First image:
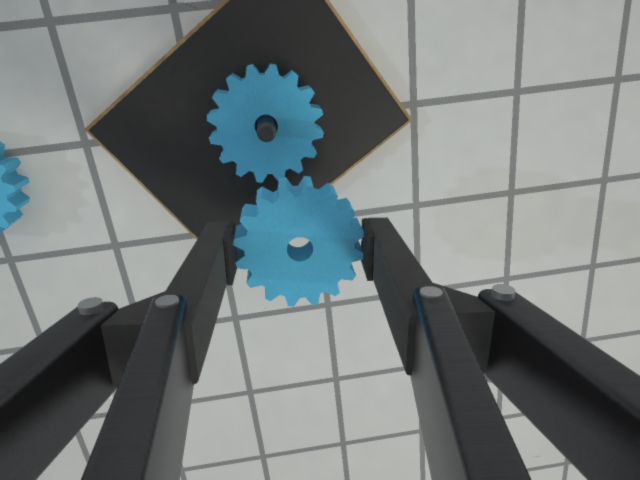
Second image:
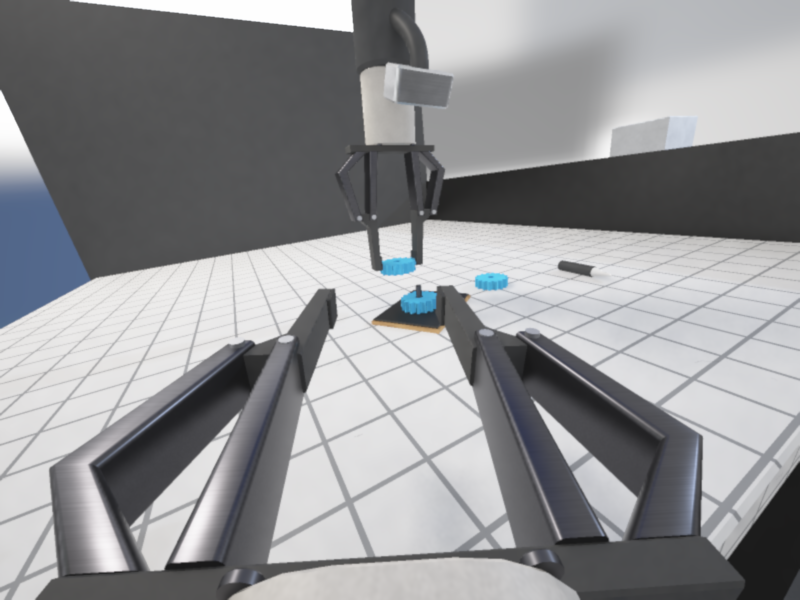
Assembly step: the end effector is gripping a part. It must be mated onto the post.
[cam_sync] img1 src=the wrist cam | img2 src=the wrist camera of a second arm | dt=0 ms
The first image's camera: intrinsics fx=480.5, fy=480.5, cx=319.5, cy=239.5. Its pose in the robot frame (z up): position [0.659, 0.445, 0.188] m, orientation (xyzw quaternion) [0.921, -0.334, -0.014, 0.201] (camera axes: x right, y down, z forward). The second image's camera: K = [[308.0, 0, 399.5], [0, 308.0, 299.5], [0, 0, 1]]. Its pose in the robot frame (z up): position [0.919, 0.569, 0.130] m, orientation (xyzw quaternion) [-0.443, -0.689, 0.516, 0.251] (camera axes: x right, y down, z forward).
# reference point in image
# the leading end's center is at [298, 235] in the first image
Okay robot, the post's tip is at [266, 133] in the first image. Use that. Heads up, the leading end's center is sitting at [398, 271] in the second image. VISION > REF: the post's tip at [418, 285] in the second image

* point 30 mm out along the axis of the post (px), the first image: [267, 152]
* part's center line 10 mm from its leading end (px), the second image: [397, 262]
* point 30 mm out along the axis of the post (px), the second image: [415, 257]
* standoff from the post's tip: 11 mm
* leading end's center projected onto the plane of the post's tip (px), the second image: [399, 280]
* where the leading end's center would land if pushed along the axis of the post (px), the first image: [296, 224]
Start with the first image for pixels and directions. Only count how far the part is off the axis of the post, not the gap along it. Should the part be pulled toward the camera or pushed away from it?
pulled
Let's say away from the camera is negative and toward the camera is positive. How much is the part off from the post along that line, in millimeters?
-33 mm
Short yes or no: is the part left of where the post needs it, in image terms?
No
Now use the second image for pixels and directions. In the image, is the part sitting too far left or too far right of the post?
Left
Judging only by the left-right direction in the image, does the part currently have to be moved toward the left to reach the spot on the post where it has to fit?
No
